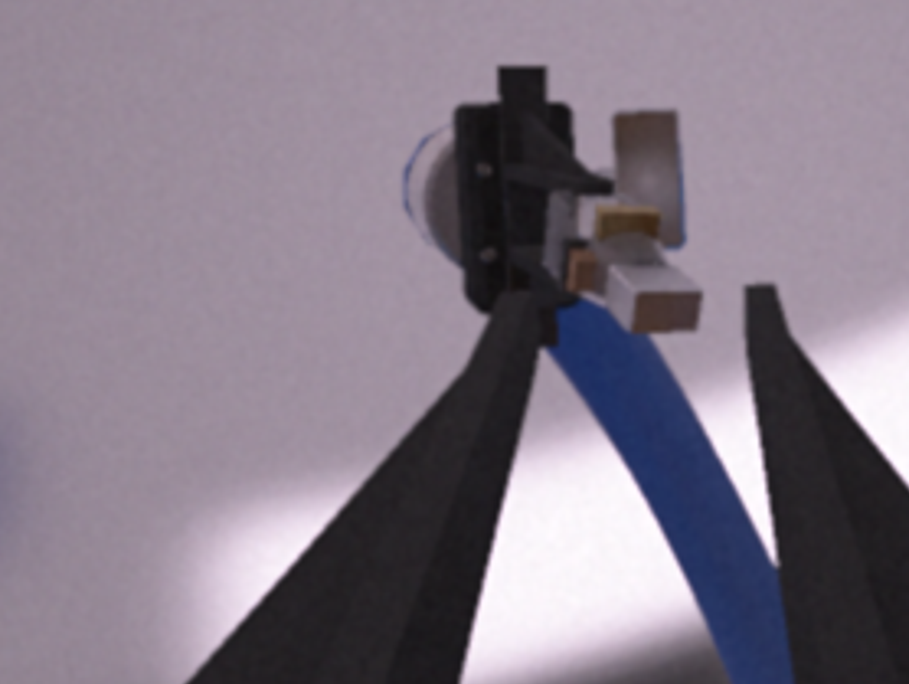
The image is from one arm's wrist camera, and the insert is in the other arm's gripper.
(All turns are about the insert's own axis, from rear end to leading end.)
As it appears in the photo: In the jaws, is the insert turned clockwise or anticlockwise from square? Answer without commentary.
clockwise

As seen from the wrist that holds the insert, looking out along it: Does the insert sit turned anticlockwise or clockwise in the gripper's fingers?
anticlockwise
